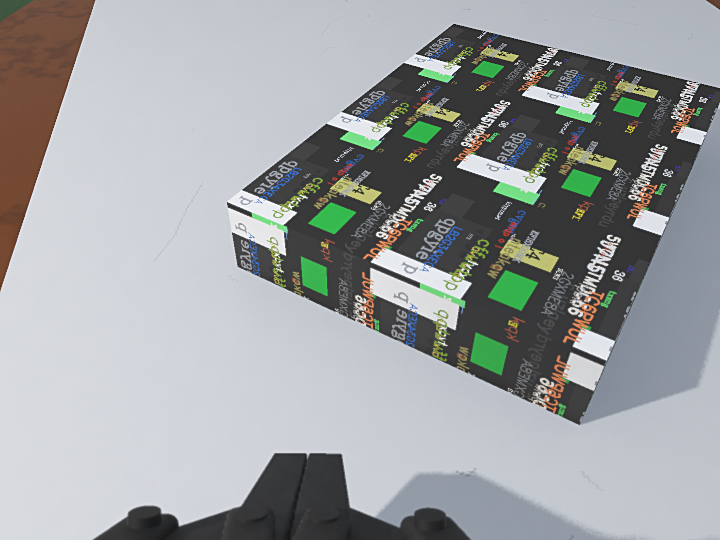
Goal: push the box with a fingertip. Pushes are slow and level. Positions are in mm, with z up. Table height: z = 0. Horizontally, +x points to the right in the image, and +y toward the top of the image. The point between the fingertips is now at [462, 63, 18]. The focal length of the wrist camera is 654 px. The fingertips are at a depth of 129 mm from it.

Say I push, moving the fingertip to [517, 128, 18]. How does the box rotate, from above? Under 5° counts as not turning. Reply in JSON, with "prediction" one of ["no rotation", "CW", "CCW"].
{"prediction": "CCW"}

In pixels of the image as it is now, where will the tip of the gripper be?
[524, 278]
